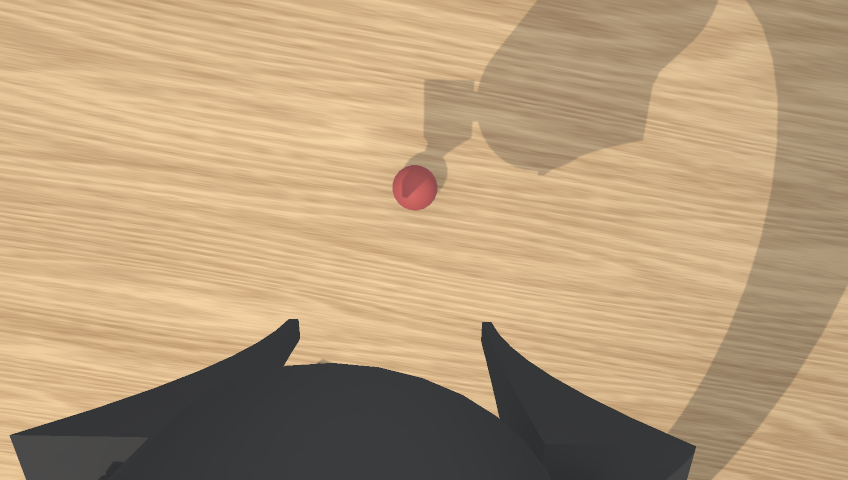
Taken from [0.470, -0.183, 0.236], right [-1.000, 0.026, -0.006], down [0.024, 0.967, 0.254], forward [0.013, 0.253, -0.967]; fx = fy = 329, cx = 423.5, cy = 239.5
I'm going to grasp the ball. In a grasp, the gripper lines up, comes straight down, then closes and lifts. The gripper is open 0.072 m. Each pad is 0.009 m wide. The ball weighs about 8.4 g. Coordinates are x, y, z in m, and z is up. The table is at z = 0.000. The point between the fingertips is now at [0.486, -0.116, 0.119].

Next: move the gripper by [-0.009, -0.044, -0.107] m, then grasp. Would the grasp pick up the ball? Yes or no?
Yes
